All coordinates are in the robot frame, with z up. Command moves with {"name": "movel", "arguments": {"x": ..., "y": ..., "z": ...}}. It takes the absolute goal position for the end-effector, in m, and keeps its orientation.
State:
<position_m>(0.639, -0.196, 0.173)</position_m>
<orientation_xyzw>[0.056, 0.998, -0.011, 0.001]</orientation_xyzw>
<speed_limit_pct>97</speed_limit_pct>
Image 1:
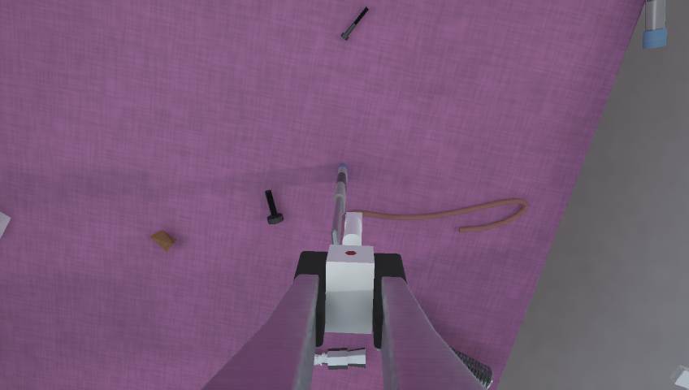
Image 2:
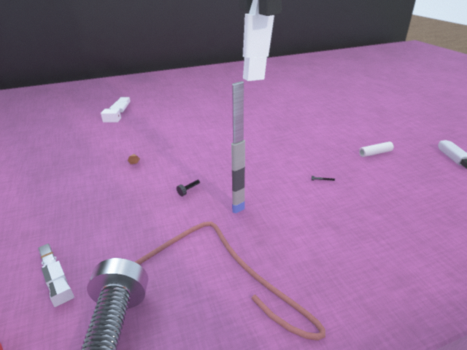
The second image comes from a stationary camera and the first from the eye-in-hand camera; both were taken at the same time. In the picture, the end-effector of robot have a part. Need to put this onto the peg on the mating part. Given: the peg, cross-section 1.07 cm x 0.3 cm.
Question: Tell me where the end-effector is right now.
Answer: (0.639, -0.196, 0.173)
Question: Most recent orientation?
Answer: [0.056, 0.998, -0.011, 0.001]
